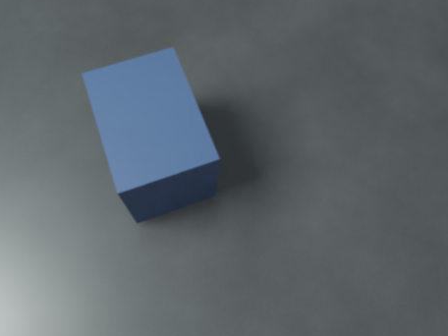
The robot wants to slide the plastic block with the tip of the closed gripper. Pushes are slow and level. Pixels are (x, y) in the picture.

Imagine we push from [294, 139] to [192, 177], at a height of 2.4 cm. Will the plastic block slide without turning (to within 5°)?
No.
